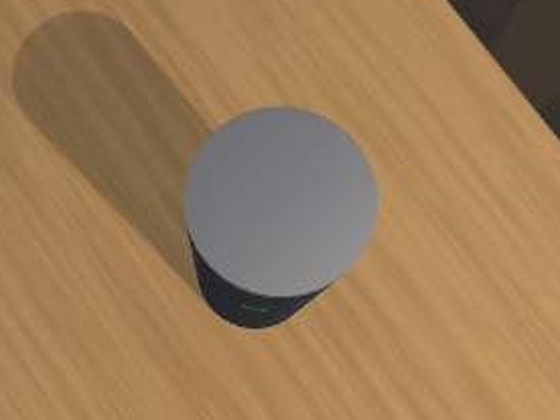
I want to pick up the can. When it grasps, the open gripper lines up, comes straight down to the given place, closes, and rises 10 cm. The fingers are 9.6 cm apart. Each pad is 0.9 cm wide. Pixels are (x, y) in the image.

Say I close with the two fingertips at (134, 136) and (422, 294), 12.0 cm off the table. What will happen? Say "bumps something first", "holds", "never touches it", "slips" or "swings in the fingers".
holds
